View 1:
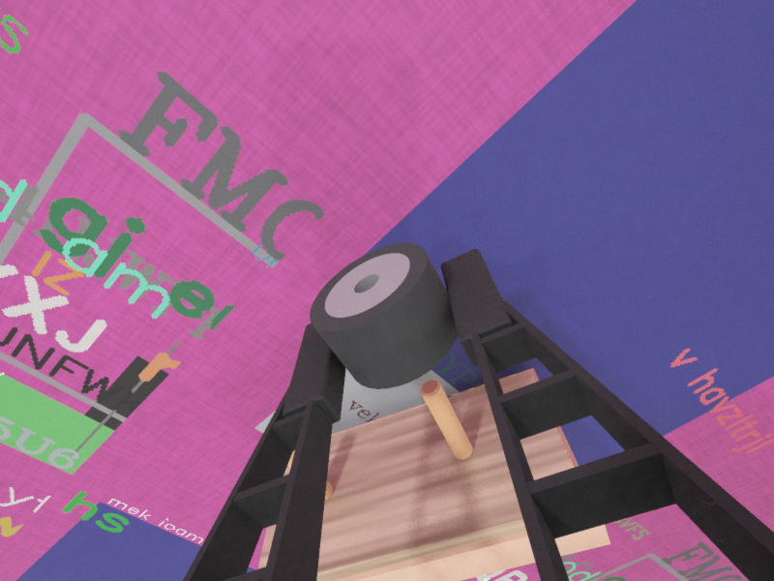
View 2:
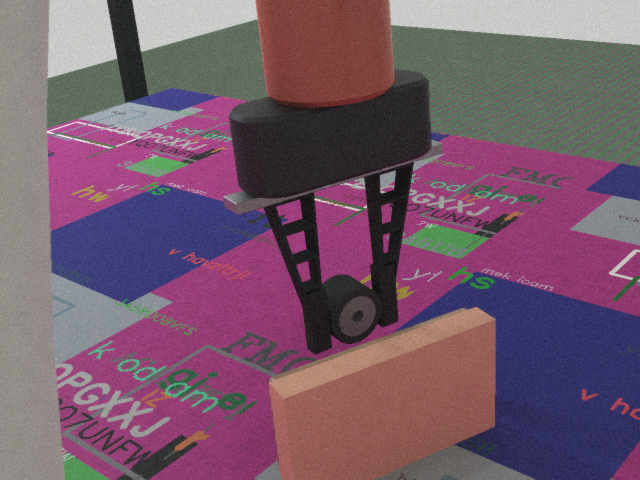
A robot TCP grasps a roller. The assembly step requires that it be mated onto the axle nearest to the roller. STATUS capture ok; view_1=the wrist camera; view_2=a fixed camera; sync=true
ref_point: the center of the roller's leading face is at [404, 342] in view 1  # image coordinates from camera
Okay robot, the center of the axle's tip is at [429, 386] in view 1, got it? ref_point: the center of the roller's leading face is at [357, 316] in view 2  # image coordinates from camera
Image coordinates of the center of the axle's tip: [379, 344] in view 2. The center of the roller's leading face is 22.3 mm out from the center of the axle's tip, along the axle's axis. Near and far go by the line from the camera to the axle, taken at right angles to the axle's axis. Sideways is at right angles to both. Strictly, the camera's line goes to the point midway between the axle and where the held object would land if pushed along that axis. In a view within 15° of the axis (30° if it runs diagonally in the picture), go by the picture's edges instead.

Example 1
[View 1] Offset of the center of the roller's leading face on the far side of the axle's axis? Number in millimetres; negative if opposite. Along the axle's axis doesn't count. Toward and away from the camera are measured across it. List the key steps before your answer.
View 1: leading end at [404, 342], axle at [429, 386]
View 2: leading end at [357, 316], axle at [379, 344]
Let g be the gap along the axis, d the offset away from view 1's camera, and s the offset to the right in view 1
s ≈ -0.3 mm
In view 1 it looks 12.9 mm out along the axis: 0.74 g + 0.67 d = 12.9
In view 2 it looks 17.8 mm out along the axis: 0.68 g - 0.45 d - 0.58 s = 17.8
Solving: g = 22.3 mm, d = -5.4 mm
Final answer: -5.4

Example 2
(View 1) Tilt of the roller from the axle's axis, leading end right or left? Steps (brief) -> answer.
Leading end at [404, 342]
20 mm back along its center line: [366, 284]
If it were straight, that would be at [372, 281]
The difference has a component of 6.5 px left
At about 4.18 px/mm, that's 6.5 / 4.18 = 1.6 mm
Its tail end leans asin(1.6 / 20) = 5° that way, so its leading end points right
Final answer: right
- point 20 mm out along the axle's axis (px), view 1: [403, 337]
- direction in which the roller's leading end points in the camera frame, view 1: [0.47, 0.75, 0.47]
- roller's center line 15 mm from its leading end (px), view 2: [341, 305]
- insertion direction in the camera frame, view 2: [0.47, 0.34, -0.82]
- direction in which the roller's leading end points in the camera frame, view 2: [0.54, 0.32, -0.78]
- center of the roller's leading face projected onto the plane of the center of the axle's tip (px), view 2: [380, 334]
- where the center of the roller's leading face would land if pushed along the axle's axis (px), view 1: [434, 398]

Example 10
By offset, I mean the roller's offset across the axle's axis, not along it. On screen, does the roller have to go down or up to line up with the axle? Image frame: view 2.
Down

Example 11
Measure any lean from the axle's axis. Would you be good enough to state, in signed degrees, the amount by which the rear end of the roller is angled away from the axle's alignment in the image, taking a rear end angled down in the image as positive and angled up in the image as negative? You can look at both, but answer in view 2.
+3°

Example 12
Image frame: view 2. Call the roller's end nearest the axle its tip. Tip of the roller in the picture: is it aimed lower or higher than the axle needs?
higher
